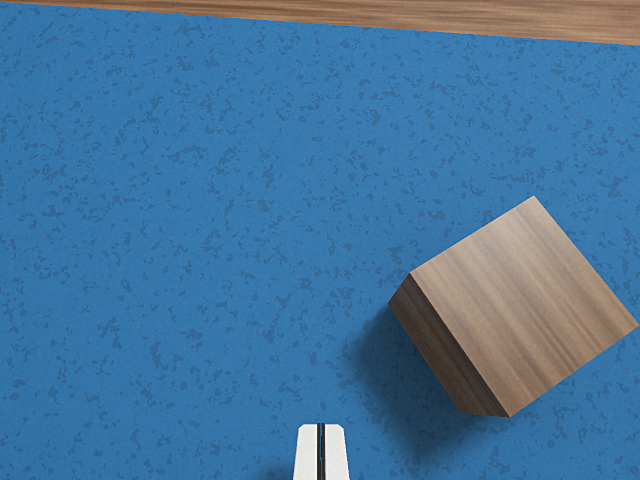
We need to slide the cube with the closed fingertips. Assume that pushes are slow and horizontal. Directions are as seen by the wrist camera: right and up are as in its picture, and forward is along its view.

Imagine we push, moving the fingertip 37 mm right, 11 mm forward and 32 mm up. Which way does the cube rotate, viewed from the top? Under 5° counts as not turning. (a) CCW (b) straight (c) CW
c

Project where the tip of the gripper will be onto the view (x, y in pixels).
(449, 304)
